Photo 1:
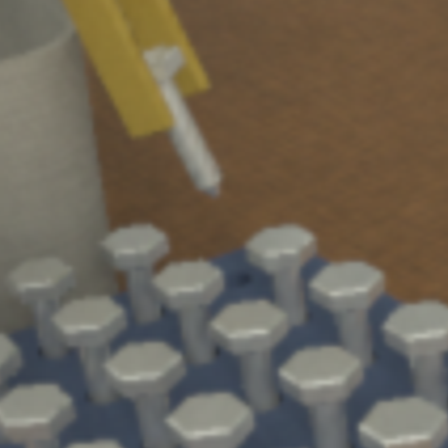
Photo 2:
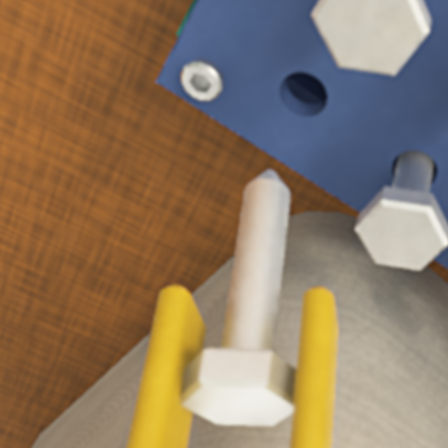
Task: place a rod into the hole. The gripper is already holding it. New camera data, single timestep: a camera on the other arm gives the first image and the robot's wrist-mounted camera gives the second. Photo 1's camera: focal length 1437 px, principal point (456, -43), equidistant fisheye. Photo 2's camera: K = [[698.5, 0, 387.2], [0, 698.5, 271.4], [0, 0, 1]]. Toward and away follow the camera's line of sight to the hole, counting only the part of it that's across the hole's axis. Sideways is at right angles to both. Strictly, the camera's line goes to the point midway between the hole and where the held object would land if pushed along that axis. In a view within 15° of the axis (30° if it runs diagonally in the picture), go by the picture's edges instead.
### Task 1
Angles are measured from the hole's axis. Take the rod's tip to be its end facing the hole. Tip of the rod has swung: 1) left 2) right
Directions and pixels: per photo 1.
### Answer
2

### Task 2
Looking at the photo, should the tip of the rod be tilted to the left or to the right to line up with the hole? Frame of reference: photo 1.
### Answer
To the left.

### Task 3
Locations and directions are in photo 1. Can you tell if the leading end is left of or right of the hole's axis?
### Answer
left
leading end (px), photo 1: (216, 195)
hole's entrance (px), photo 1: (234, 280)
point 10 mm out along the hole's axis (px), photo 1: (226, 234)
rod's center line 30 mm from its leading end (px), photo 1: (146, 59)
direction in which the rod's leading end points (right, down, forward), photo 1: [0.38, 0.88, 0.27]
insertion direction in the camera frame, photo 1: [0.09, 0.96, 0.25]
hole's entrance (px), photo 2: (303, 94)
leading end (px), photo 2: (270, 172)
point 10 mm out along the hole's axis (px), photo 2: (286, 131)
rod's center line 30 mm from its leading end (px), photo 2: (239, 405)
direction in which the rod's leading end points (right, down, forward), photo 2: [0.01, -0.84, 0.54]
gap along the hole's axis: 0.018 m
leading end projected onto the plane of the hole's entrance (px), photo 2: (303, 100)
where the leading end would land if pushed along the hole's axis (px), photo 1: (230, 280)

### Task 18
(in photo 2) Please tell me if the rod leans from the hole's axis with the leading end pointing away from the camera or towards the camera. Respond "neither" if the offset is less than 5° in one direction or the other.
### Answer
towards

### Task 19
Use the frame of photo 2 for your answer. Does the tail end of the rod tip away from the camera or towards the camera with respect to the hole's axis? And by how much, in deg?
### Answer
away, 11°
